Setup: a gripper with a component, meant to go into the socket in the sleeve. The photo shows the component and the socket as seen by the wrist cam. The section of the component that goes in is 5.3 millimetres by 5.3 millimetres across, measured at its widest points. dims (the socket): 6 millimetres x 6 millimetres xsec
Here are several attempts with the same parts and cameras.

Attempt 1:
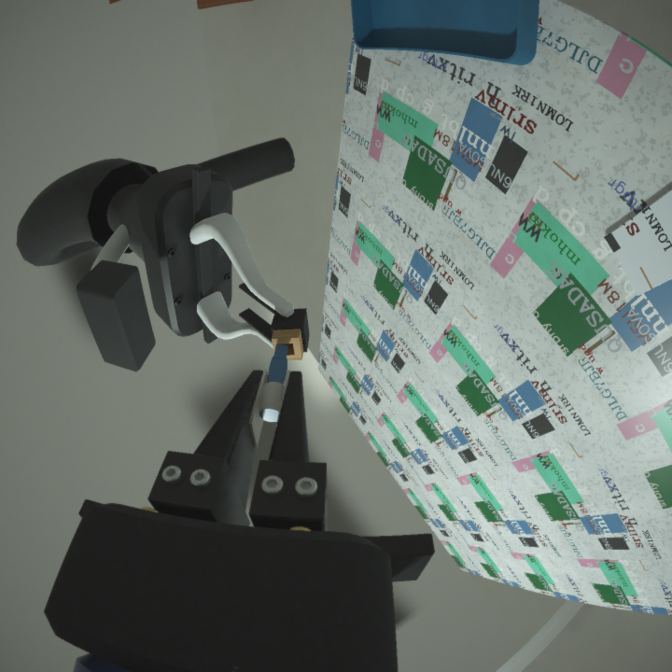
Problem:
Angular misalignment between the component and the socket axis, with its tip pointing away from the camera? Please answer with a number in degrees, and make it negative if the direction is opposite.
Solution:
-4

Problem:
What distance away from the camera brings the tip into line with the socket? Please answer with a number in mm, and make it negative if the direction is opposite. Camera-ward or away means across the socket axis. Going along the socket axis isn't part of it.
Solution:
0.2

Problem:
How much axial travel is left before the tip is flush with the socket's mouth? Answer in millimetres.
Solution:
0.7 mm

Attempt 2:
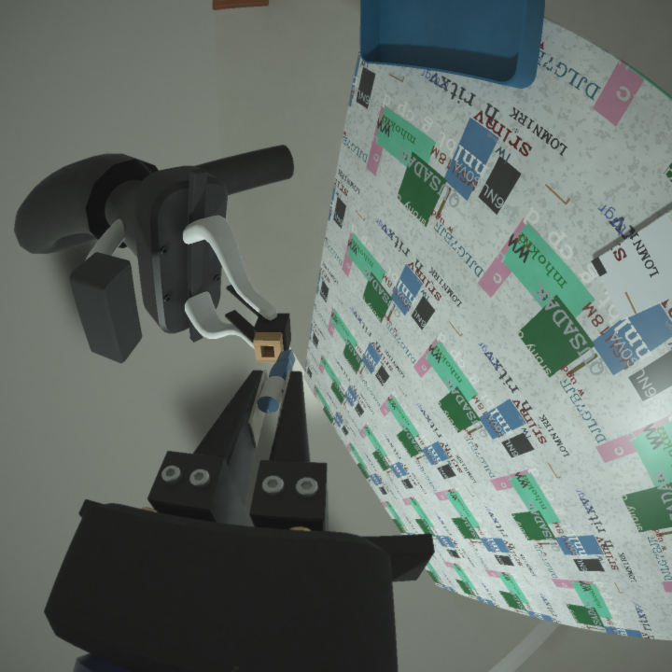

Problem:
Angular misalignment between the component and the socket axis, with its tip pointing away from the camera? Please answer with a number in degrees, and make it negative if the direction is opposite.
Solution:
5

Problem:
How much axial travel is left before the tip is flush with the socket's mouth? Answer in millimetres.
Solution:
2.1 mm
